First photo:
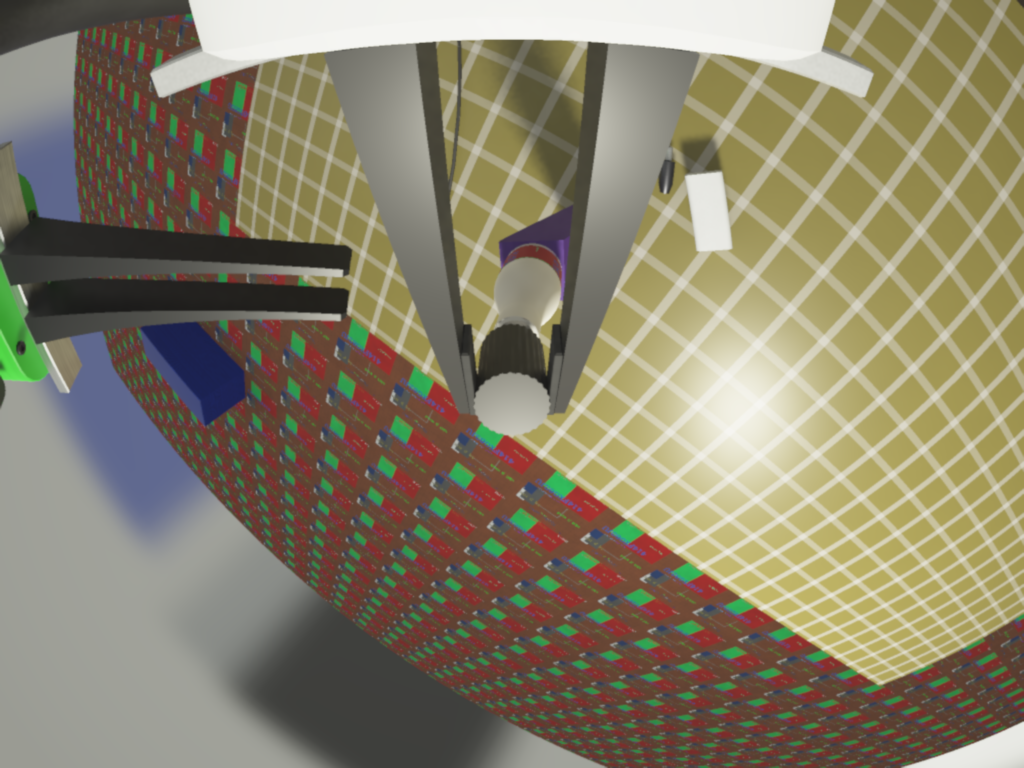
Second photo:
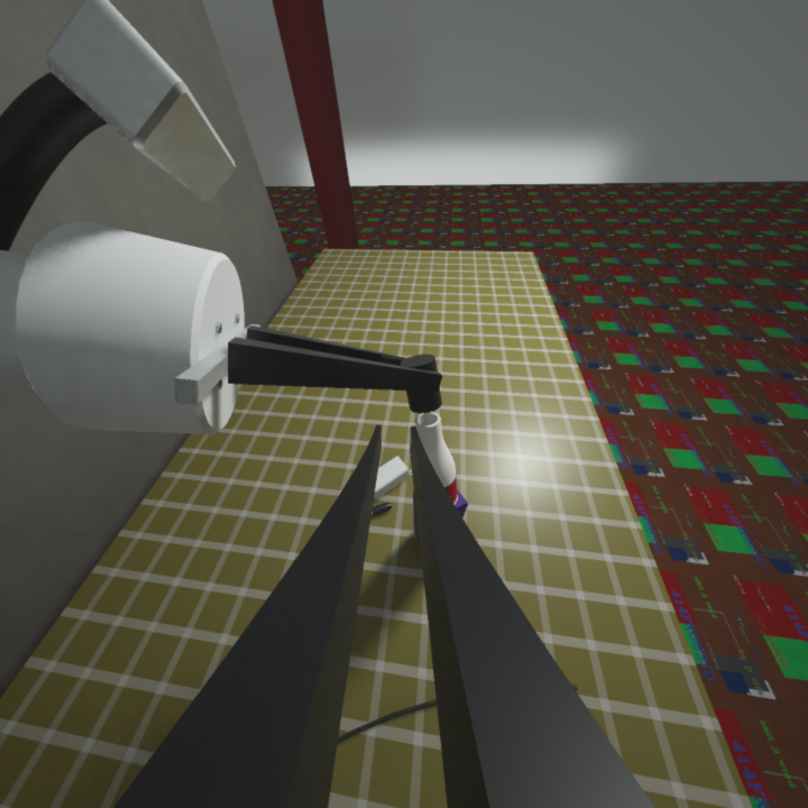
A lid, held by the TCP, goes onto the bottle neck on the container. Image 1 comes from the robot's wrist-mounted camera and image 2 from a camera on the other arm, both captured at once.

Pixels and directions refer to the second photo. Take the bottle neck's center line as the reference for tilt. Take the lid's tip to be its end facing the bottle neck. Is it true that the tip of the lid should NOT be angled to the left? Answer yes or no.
no
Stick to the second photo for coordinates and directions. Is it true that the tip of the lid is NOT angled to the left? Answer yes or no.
yes
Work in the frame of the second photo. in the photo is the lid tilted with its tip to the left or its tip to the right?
right
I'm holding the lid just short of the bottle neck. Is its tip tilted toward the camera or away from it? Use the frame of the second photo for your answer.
Toward the camera.
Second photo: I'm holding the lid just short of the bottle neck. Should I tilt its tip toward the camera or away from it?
Away from the camera.
